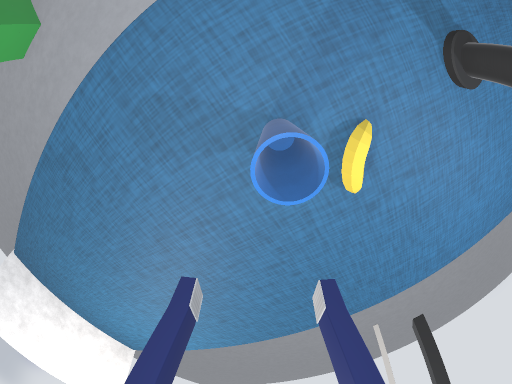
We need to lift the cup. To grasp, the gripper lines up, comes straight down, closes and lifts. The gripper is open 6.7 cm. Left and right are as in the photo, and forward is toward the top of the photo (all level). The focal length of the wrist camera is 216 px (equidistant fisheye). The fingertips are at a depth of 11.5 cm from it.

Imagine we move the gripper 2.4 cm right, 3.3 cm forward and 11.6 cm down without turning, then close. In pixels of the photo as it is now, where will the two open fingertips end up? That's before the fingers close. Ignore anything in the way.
[248, 159] and [319, 161]

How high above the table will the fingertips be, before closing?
6.2 cm

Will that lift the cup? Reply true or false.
true

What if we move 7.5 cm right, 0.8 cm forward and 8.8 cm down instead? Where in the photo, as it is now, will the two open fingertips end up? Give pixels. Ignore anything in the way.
[306, 198] and [373, 199]

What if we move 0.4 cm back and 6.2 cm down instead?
[217, 227] and [300, 228]

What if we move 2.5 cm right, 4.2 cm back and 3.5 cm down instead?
[248, 283] and [327, 281]

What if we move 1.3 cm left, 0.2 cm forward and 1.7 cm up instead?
[172, 306] and [297, 313]

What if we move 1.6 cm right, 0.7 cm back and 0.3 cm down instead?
[229, 291] and [336, 289]

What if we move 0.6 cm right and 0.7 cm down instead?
[212, 279] and [322, 279]

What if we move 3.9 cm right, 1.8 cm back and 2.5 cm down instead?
[265, 275] and [353, 271]

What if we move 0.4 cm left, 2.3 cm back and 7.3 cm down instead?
[217, 235] and [292, 236]
